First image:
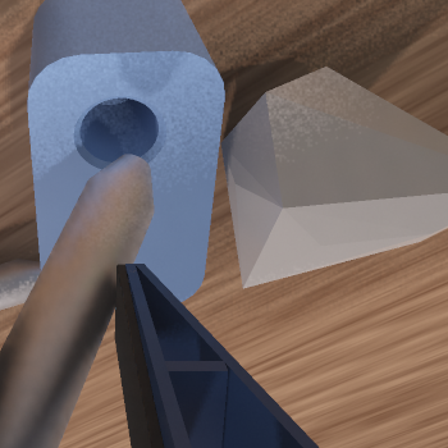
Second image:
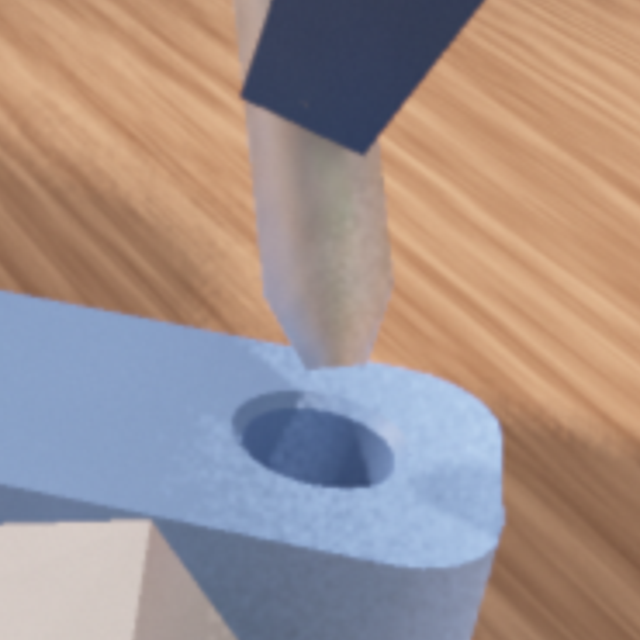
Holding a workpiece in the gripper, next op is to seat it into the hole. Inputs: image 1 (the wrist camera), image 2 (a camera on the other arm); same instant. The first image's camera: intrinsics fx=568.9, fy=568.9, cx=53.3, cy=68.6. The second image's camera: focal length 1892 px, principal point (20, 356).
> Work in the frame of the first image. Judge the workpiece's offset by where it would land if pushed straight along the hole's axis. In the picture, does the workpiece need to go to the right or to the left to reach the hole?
It needs to go to the left.
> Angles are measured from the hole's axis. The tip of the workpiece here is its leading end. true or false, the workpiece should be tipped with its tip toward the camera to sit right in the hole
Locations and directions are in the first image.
false
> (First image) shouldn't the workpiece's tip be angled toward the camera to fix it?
no
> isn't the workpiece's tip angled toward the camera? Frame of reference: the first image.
yes
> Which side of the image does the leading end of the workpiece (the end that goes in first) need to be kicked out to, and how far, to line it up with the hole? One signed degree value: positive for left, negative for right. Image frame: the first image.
30°
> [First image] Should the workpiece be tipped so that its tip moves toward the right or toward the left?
Its tip should move toward the left.
